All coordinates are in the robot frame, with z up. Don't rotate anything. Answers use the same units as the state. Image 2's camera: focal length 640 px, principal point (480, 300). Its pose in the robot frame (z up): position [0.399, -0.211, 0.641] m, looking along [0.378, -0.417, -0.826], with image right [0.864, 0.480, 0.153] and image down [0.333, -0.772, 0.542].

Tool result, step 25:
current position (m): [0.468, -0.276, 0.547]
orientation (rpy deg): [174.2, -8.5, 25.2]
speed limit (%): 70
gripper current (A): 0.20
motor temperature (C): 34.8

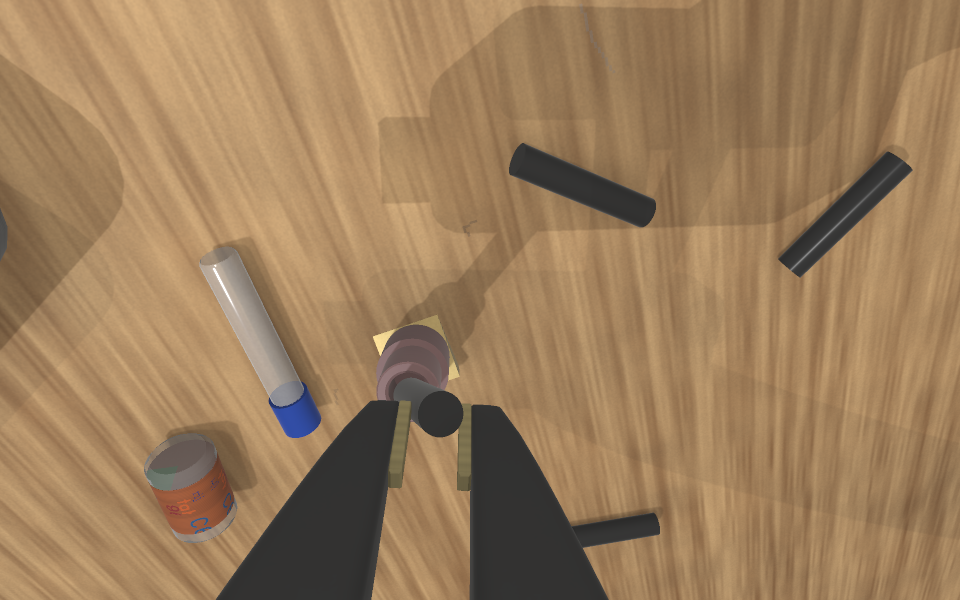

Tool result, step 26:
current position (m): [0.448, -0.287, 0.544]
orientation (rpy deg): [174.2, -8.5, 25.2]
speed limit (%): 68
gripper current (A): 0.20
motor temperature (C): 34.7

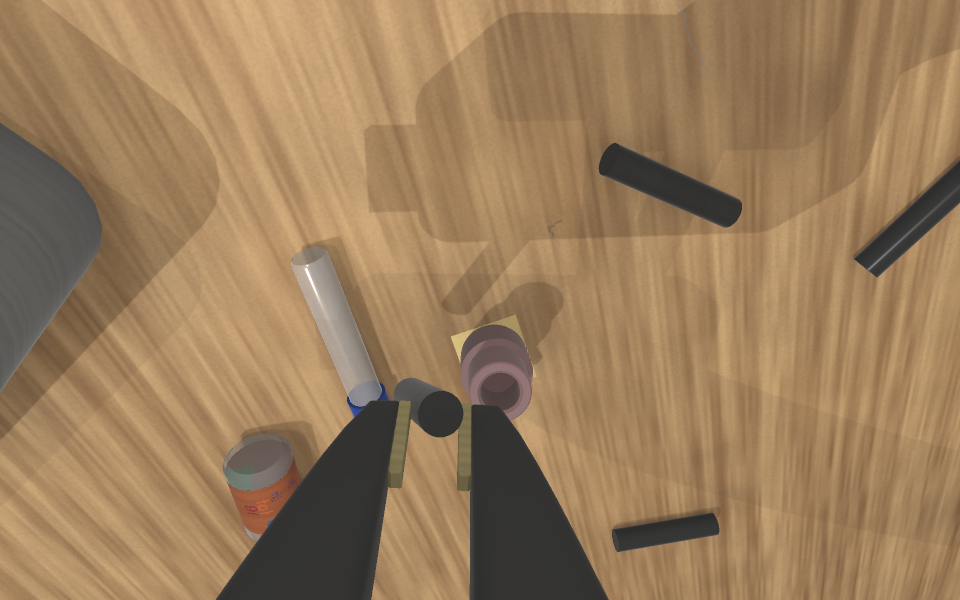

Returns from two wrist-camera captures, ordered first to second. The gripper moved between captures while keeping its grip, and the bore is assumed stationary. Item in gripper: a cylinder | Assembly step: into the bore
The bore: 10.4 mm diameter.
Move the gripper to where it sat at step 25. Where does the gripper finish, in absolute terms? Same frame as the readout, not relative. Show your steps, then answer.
Now at [0.448, -0.287, 0.544]
Move by [0.020, 0.011, 0.003]
x: 0.448 + 0.020 = 0.468
y: -0.287 + 0.011 = -0.276
z: 0.544 + 0.003 = 0.547
Answer: [0.468, -0.276, 0.547]
